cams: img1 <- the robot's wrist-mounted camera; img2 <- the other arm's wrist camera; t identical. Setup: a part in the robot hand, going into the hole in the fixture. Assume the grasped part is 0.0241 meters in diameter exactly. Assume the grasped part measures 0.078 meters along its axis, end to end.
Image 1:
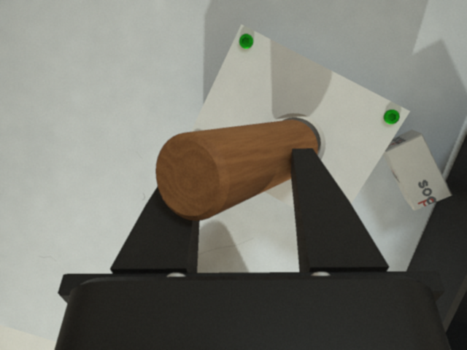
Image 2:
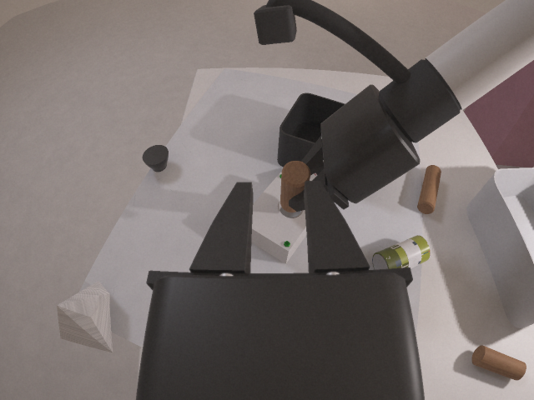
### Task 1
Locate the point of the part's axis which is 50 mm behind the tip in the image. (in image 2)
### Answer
(294, 185)

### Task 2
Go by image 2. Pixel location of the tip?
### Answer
(291, 202)

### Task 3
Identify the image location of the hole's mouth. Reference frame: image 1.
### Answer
(293, 144)

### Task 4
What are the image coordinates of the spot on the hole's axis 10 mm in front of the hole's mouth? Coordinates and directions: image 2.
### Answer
(291, 202)

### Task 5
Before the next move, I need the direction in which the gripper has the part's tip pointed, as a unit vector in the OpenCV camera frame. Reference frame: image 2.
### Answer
[0.02, 0.31, 0.95]

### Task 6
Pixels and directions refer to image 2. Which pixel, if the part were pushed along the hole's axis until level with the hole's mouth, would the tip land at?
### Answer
(290, 207)

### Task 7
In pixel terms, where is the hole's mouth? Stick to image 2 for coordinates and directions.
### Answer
(290, 207)

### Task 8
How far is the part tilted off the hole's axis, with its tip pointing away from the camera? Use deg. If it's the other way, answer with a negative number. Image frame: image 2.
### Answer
16.9

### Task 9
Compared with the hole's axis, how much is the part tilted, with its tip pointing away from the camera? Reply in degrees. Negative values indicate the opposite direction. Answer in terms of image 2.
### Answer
16.9

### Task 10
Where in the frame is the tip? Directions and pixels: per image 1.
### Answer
(292, 147)

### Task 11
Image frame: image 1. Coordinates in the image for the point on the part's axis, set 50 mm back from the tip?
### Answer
(237, 163)

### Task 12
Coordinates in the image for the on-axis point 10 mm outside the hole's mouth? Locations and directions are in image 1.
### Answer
(292, 147)

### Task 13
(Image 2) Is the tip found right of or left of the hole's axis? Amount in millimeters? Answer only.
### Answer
0.0 mm

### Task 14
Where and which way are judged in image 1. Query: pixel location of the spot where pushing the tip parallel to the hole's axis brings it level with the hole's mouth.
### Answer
(293, 144)
